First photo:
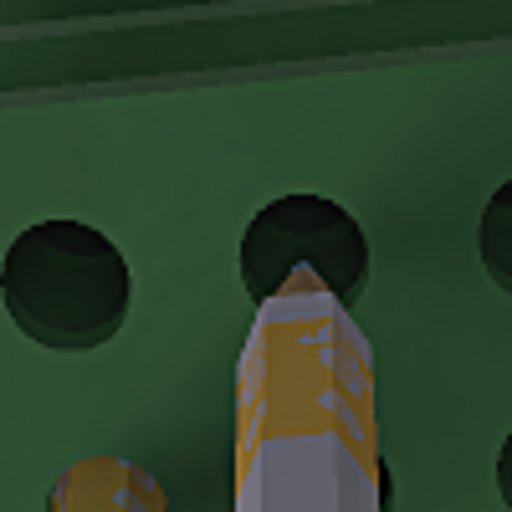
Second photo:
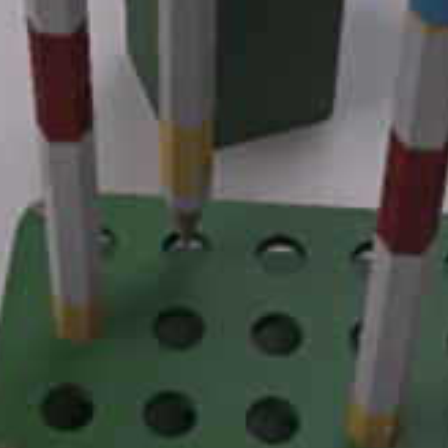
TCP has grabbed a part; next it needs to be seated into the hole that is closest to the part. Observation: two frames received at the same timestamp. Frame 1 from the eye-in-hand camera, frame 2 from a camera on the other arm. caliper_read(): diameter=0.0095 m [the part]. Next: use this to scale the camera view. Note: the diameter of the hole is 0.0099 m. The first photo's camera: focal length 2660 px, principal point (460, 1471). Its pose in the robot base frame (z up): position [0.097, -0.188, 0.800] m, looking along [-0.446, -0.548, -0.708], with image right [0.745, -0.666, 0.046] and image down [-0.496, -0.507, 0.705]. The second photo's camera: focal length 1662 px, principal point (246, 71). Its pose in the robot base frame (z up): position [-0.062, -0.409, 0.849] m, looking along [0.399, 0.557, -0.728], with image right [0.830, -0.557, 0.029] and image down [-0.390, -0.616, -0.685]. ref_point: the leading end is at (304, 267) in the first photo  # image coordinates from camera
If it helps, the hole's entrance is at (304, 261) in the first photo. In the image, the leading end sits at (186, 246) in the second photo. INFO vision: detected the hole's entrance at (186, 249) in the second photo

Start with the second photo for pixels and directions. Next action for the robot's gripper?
It's lined up and straight, so push it straight in.
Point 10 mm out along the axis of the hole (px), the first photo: (304, 313)
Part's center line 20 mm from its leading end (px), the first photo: (305, 375)
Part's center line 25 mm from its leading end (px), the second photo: (186, 163)
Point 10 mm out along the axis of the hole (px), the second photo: (186, 217)
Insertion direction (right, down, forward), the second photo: [-0.03, 0.68, 0.73]
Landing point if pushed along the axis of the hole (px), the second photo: (186, 249)
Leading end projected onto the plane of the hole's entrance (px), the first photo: (304, 262)
